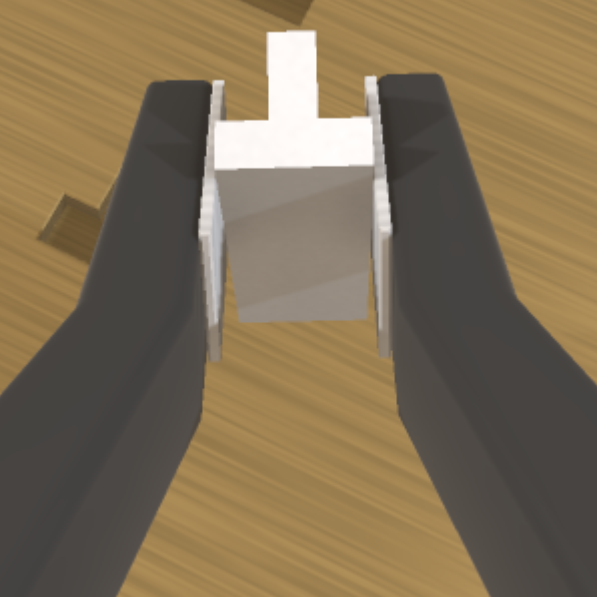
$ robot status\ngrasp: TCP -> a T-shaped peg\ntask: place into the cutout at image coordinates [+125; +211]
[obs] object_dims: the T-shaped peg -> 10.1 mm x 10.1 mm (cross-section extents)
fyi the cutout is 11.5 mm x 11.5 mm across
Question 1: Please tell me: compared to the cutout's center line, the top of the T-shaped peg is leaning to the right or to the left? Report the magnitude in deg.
left, 4°

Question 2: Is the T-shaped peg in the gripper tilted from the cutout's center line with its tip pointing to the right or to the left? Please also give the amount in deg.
right, 4°
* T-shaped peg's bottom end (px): x=301, y=262
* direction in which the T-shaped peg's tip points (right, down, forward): [0.04, 0.46, 0.89]

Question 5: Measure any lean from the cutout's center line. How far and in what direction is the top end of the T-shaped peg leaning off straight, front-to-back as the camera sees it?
3° away from the camera

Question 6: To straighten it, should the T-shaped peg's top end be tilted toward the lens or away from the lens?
Toward the lens, 3 degrees.
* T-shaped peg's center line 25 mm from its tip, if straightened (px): x=321, y=131

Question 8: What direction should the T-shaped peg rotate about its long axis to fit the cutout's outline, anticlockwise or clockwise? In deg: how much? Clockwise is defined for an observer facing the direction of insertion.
clockwise, 27°

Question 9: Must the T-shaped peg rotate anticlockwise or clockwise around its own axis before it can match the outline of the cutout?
clockwise
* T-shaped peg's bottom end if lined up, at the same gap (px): x=117, y=156

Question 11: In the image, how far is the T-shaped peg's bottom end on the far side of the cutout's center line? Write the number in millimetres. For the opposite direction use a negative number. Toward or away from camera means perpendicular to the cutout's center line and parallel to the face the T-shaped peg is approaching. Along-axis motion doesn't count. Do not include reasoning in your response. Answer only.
-9.5

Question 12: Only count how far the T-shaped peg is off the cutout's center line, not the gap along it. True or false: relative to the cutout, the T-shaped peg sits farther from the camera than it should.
False
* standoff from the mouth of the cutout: 12.2 mm
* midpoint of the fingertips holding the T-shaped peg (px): x=296, y=137
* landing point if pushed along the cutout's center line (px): x=294, y=309
